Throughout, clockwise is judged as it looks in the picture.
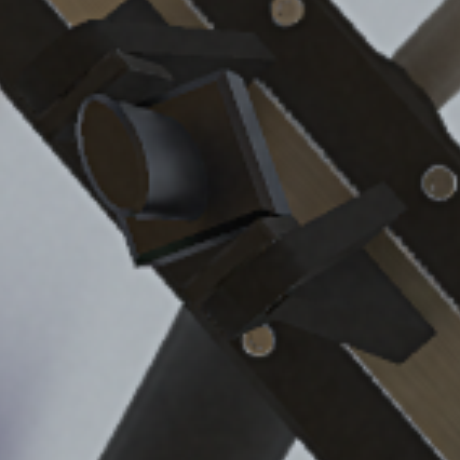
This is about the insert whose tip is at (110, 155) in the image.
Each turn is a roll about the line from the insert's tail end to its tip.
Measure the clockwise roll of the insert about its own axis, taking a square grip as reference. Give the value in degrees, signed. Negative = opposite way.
20
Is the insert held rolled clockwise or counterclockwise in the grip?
Clockwise
